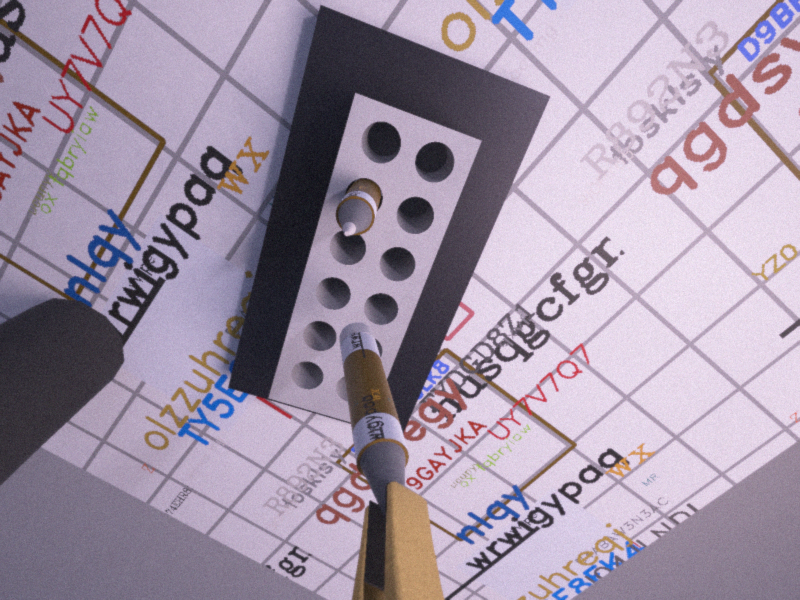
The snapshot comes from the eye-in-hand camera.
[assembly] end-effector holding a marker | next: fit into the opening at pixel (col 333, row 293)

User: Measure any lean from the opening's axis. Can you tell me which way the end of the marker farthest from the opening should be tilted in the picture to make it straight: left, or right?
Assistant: Left
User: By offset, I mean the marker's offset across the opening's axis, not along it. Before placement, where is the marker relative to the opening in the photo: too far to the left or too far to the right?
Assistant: It's too far to the right.
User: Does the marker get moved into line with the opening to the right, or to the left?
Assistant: left
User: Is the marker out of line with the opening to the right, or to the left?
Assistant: right
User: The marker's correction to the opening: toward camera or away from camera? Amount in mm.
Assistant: Toward camera, 2 mm.
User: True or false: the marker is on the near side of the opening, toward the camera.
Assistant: False
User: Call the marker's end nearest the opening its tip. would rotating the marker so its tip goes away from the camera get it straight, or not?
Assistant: no
